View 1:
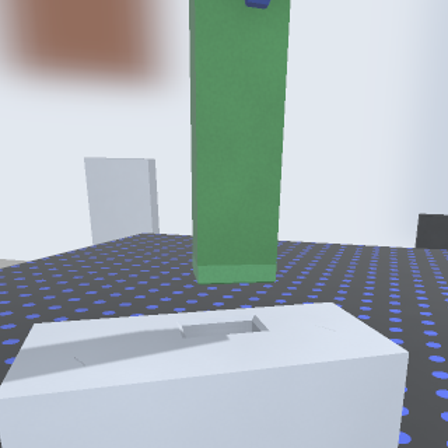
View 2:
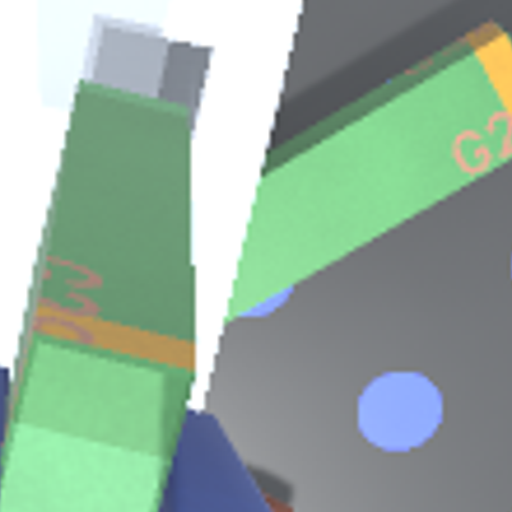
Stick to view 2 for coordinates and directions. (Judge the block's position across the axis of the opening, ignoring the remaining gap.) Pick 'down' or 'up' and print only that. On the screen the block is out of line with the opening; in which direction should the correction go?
up

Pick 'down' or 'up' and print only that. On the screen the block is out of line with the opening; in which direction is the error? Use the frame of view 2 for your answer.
down

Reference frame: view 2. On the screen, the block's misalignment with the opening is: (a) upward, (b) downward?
(b) downward

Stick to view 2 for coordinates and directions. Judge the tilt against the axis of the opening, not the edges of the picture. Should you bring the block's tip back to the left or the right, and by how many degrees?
The left, 4°

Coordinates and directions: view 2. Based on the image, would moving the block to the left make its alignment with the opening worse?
Yes

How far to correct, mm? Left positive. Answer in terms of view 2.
-3.8 mm
